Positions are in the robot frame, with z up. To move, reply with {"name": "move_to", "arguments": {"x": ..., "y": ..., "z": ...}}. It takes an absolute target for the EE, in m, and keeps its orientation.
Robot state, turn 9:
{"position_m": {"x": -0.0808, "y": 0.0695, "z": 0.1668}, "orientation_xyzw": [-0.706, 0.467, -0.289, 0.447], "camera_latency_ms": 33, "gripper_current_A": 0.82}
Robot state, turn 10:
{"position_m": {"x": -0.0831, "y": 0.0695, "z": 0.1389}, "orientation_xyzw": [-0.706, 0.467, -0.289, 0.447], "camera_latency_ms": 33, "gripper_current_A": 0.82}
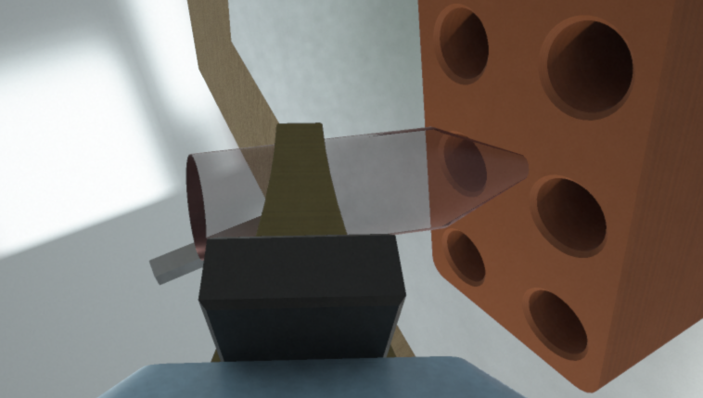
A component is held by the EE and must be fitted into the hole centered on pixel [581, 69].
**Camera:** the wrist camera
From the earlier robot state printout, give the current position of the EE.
{"x": -0.0831, "y": 0.0695, "z": 0.1389}

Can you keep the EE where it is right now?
{"name": "move_to", "arguments": {"x": -0.0831, "y": 0.0695, "z": 0.1389}}

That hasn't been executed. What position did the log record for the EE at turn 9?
{"x": -0.0808, "y": 0.0695, "z": 0.1668}
